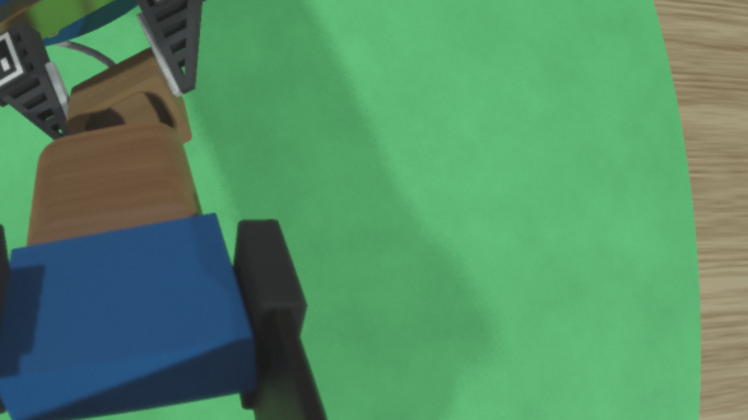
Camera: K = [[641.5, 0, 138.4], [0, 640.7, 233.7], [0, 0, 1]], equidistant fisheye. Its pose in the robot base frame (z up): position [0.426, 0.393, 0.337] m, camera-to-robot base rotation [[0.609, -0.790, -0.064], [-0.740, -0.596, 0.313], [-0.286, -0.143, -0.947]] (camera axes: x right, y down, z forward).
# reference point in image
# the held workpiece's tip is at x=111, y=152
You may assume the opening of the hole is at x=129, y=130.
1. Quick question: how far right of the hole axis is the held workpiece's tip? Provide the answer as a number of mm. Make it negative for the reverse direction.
-5.0
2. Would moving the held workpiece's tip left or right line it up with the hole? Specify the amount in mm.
right, 5.0 mm
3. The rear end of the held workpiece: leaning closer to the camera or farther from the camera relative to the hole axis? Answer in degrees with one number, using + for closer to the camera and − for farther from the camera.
+1
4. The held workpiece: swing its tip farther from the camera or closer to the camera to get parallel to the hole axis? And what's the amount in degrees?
closer, 1°
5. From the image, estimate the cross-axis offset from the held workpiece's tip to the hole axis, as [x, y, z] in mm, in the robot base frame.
[3.5, -3.5, -1.2]
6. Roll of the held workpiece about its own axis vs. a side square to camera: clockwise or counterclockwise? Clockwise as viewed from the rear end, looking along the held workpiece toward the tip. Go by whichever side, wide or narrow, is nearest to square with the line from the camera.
counterclockwise
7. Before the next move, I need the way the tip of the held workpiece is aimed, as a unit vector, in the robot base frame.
[0.36, 0.65, -0.68]
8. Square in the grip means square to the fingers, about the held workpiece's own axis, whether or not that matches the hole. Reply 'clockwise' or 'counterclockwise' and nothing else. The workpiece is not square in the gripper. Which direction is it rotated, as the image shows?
counterclockwise
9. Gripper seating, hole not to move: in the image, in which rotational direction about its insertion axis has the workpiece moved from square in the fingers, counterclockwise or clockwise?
Counterclockwise
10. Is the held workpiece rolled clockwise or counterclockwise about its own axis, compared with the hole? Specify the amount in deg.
clockwise, 19°
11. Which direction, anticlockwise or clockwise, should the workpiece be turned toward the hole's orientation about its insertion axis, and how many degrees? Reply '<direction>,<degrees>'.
anticlockwise,19
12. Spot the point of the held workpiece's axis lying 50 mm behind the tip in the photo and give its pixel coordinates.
x=119, y=268
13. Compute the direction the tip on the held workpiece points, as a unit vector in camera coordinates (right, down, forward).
[-0.07, -0.57, 0.82]
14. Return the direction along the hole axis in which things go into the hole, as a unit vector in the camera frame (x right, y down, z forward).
[-0.03, -0.59, 0.81]
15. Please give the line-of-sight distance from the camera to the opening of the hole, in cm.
18.0 cm
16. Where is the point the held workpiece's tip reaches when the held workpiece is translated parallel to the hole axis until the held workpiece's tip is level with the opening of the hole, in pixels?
x=111, y=132
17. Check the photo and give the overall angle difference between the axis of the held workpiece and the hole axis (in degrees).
2°
